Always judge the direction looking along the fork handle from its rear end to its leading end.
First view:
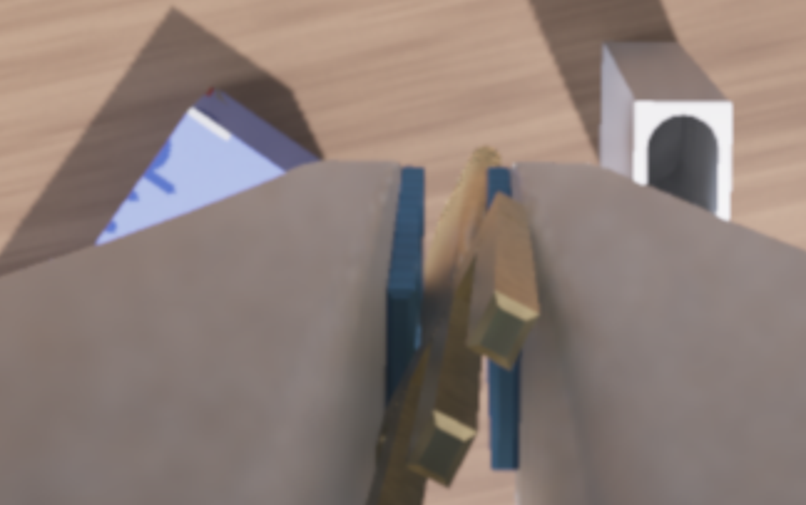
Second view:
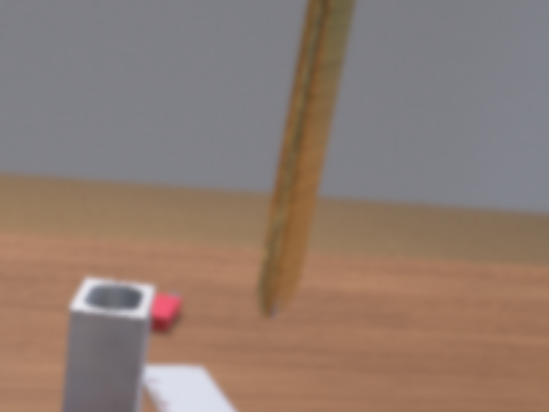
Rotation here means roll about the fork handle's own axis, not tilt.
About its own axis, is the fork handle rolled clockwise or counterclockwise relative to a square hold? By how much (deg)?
27 deg clockwise
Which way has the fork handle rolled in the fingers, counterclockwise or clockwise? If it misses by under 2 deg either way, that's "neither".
Clockwise
